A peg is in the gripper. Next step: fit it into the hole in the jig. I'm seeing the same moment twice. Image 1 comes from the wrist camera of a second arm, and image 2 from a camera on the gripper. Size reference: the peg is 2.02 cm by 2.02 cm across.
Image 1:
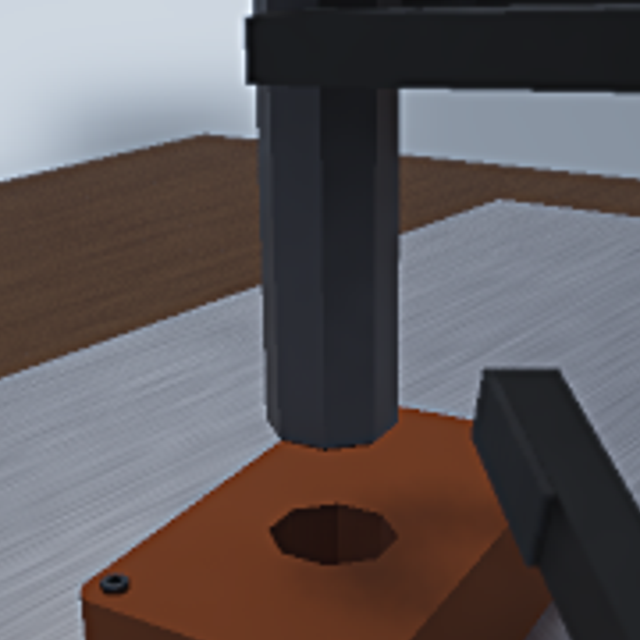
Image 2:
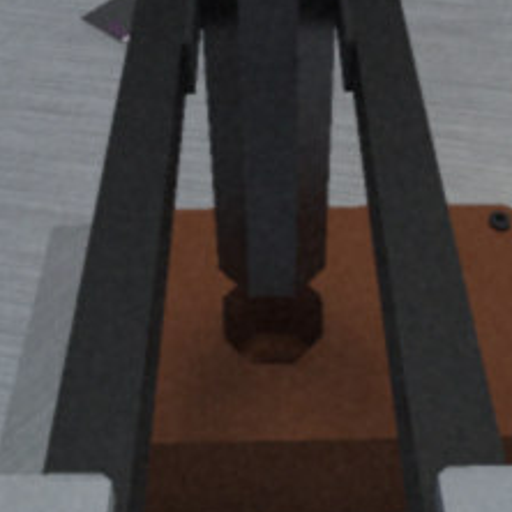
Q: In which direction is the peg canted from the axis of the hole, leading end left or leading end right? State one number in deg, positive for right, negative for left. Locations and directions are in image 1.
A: 0

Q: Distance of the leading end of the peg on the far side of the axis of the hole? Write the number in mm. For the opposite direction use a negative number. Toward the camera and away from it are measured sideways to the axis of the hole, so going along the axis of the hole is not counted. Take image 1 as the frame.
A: 0

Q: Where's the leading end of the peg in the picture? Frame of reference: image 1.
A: [330, 425]

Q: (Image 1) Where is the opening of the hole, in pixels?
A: [332, 533]

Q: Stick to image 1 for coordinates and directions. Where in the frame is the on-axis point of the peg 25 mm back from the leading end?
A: [329, 284]

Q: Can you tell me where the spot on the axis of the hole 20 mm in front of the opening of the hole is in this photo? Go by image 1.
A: [331, 428]

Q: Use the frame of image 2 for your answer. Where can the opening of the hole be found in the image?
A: [272, 315]

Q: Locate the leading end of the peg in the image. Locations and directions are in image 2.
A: [271, 252]

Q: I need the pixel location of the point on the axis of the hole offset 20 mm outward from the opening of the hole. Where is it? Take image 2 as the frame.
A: [271, 254]

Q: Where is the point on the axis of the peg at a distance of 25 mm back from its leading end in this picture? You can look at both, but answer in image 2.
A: [270, 162]

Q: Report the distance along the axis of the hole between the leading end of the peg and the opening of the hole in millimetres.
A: 20 mm

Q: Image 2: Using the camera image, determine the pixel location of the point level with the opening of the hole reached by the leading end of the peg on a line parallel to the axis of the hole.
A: [272, 315]

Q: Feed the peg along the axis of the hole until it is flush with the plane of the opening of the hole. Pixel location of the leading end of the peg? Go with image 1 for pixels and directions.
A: [332, 533]

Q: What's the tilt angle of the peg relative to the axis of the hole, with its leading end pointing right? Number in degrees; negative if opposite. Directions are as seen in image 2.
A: 0
